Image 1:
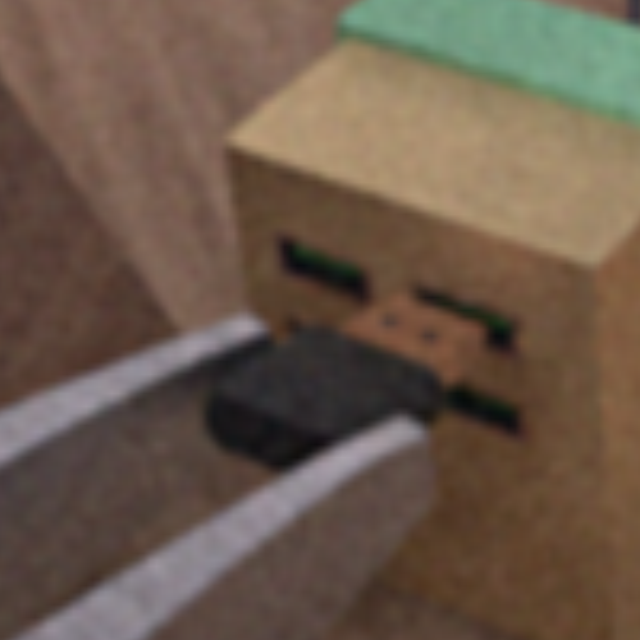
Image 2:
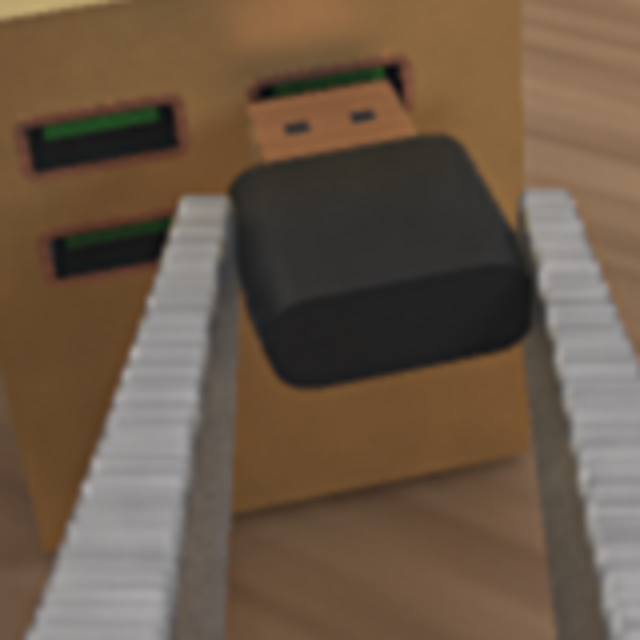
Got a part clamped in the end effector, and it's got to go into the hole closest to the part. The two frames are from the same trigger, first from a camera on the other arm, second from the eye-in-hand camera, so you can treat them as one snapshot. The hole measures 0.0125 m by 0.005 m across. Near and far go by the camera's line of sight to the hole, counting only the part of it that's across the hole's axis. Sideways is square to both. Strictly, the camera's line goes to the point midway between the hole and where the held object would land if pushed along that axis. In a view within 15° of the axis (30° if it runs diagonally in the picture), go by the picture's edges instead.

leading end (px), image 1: (437,327)
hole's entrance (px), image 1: (467,321)
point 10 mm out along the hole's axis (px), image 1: (416,374)
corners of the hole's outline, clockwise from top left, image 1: (418,286), (514,320), (517,356), (422,322)
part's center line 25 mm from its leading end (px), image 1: (301,422)
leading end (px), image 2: (320,116)
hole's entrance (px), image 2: (331,97)
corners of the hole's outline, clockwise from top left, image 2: (256,86), (401,61), (404,107), (262,133)
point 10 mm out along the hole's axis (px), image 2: (356,176)
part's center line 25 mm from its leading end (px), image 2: (386,283)
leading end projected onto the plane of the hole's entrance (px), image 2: (313,90)
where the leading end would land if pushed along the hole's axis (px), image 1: (455,309)
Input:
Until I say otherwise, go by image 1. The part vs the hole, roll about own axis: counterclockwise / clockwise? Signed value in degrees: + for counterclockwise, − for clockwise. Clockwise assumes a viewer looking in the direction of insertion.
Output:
0
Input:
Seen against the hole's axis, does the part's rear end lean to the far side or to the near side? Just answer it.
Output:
near side
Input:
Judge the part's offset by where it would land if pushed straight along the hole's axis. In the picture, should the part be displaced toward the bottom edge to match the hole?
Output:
Yes
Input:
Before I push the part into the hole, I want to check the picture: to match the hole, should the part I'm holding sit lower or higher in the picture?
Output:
lower
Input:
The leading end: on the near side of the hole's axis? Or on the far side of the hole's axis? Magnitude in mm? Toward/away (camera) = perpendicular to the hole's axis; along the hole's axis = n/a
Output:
far side, 0.1 mm
